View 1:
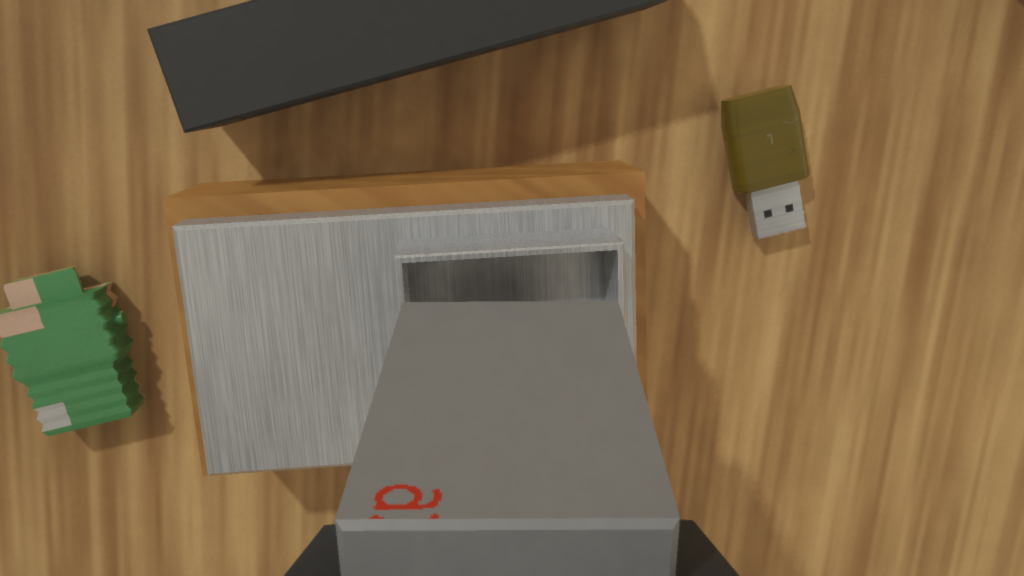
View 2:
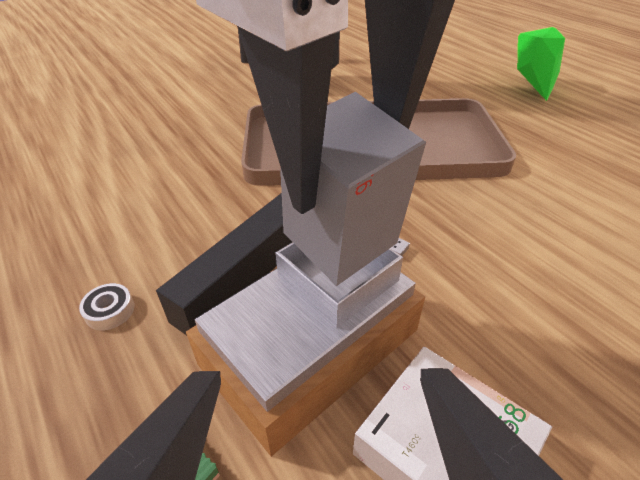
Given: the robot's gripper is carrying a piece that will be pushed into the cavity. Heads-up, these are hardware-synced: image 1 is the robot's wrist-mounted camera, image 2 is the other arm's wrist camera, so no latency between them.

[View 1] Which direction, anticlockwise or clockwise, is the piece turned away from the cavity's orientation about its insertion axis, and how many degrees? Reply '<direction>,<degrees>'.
clockwise,2

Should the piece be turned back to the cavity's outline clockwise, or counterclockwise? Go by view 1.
counterclockwise

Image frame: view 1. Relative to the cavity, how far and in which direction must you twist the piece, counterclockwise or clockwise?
Twist it 2° counterclockwise.

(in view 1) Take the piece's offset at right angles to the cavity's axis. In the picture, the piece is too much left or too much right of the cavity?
Too much left

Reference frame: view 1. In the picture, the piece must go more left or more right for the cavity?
More right

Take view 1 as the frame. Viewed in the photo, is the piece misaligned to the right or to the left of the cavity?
Left

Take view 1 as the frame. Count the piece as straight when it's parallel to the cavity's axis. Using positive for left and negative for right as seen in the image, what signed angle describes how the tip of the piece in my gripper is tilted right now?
-6°

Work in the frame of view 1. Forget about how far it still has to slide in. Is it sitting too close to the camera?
No

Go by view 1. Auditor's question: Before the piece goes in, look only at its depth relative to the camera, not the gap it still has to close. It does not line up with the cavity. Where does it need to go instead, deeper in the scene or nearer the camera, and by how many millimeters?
Nearer the camera, 1.7 mm

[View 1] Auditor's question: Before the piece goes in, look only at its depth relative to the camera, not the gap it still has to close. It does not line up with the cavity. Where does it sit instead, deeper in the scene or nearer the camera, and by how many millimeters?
Deeper in the scene, 1.7 mm

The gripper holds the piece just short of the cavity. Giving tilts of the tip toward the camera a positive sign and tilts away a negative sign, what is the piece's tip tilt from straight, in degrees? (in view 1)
+8°

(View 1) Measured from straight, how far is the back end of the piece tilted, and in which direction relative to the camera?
8°, away from the camera
